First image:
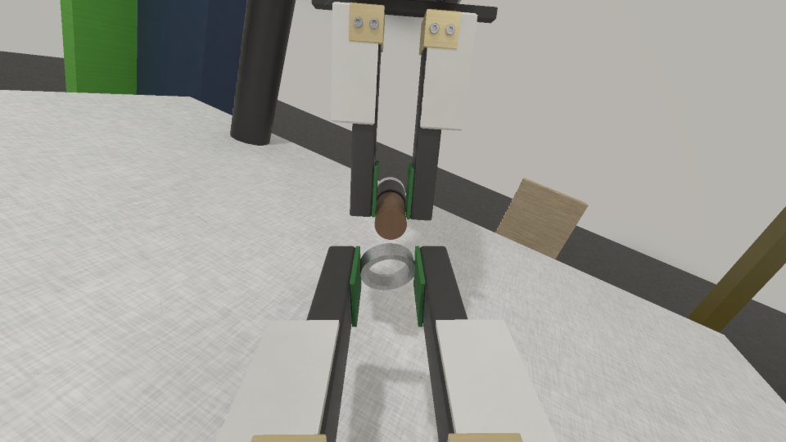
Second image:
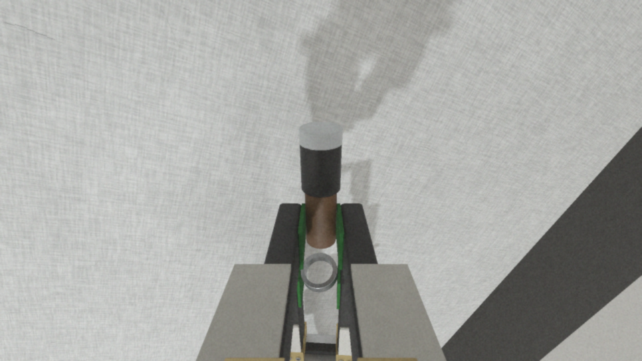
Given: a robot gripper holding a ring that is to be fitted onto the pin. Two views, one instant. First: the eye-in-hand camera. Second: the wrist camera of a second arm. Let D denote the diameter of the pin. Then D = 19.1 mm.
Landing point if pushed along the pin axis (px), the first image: (386, 235)
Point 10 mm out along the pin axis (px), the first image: (390, 231)
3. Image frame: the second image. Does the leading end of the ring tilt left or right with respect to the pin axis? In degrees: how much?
8° left
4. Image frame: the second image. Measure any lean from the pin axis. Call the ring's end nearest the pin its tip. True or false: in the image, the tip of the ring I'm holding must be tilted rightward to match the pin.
True
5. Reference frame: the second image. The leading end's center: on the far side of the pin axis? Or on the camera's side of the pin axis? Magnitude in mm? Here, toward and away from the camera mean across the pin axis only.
6.8 mm to the far side
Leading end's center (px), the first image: (386, 261)
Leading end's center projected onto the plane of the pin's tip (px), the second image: (318, 232)
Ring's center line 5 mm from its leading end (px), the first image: (387, 269)
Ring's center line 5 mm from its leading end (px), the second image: (319, 272)
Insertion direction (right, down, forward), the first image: [-0.01, -0.35, 0.94]
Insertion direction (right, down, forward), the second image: [0.00, -0.89, -0.46]
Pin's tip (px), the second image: (321, 238)
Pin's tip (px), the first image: (390, 224)
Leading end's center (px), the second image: (318, 269)
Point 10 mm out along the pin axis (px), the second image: (321, 250)
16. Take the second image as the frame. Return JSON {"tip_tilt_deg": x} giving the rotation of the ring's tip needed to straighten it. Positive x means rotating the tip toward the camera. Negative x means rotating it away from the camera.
{"tip_tilt_deg": -22}
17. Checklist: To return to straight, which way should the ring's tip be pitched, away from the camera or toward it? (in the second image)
The tip should be pitched 22° away from the camera.
